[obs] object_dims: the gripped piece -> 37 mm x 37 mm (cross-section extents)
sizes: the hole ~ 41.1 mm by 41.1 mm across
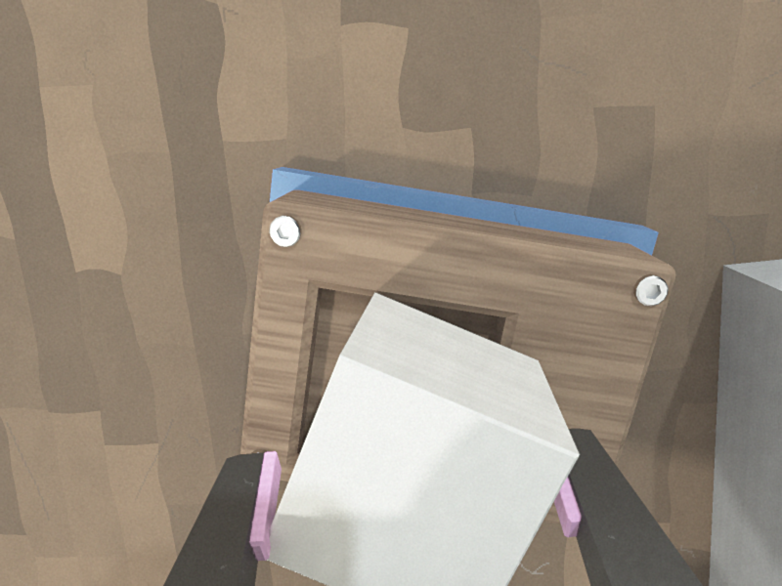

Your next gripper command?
Tilt the gripped piece's back end 4° right and 3° away from the camera, pivoting on its leading end. Roll it 13° counterclockwise, as seen from its back end. Shift the gripped piece 5.6 mm left. Then slide it straight in.

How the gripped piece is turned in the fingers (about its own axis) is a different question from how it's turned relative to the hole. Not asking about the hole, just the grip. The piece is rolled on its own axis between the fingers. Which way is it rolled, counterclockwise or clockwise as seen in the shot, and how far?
Clockwise, 27°

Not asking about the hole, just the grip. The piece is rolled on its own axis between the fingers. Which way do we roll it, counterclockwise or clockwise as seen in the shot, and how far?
Counterclockwise, 27°

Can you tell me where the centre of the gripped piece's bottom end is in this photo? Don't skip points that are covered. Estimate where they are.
[422, 400]

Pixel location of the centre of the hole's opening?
[397, 392]

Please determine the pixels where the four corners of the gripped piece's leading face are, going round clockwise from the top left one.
[376, 295], [534, 360], [465, 498], [318, 437]

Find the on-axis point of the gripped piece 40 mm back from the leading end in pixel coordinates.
[410, 509]

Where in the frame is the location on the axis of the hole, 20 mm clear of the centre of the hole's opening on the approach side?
[394, 439]

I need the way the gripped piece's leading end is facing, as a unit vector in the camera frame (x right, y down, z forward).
[0.10, -0.23, 0.97]

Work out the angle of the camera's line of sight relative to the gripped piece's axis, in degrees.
24°

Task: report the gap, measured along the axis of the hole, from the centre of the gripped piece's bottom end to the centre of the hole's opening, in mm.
2.5 mm

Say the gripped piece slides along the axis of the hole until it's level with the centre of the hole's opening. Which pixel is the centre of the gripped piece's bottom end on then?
[422, 395]

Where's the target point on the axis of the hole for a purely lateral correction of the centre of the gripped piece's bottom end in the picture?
[396, 397]

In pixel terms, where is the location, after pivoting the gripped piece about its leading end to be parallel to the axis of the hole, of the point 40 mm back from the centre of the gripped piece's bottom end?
[427, 521]
